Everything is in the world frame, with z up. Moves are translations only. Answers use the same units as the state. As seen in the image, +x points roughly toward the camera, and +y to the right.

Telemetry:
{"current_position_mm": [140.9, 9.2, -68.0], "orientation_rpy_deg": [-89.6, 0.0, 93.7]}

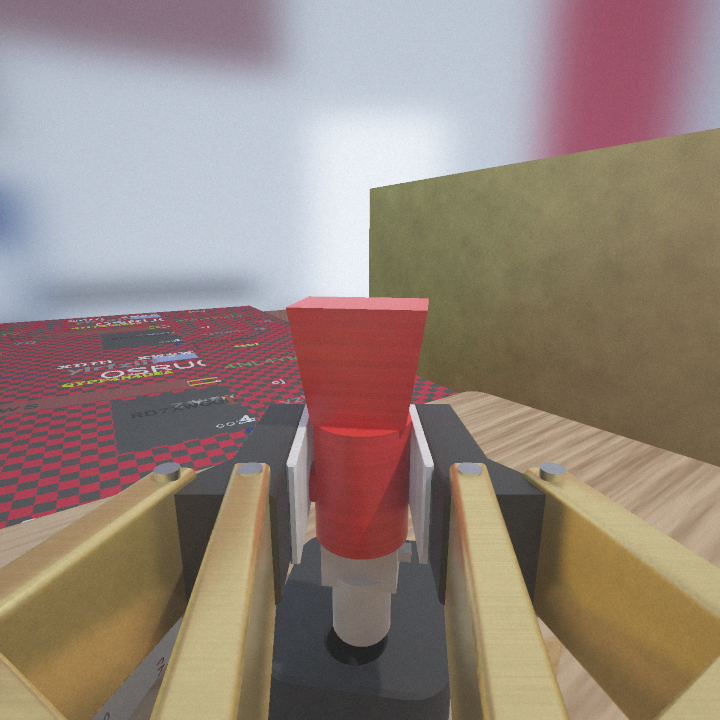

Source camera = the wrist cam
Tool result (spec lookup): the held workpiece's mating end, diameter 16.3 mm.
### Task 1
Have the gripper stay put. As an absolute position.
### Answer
[140.9, 9.2, -68.0]
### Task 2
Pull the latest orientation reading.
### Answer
[-89.6, 0.0, 93.7]
